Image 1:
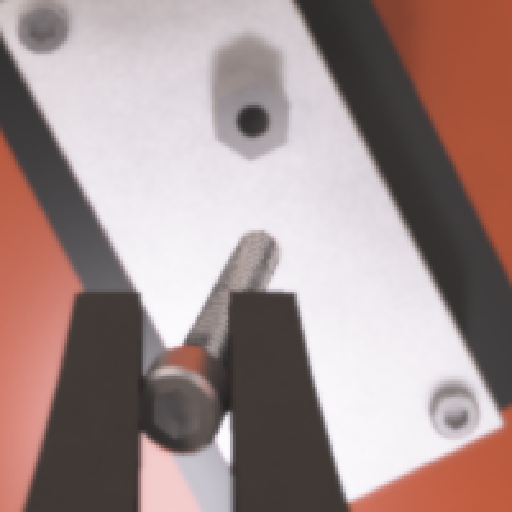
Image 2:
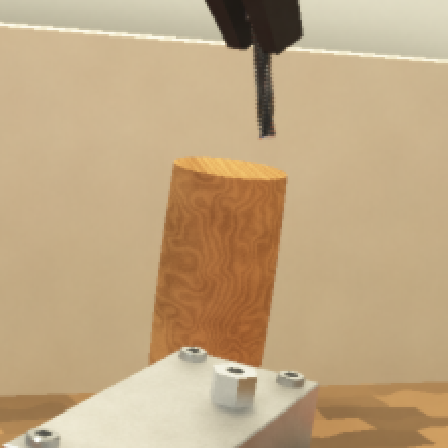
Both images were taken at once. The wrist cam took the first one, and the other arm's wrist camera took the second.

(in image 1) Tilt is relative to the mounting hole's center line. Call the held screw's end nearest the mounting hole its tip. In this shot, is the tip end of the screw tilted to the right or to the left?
It's tilted to the right.
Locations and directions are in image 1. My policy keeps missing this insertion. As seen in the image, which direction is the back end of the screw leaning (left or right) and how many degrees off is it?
Left, 16.2 degrees
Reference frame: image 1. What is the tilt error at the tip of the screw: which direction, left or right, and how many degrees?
Right, 16.2°
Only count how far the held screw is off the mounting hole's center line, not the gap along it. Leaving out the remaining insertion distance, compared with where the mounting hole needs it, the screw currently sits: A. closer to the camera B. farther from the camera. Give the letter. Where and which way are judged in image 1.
A
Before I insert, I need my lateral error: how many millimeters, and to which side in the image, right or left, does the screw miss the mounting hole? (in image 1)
3.0 mm, left
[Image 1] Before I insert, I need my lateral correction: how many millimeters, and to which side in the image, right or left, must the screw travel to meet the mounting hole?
3.0 mm, right
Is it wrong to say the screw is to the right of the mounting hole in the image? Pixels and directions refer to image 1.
Yes
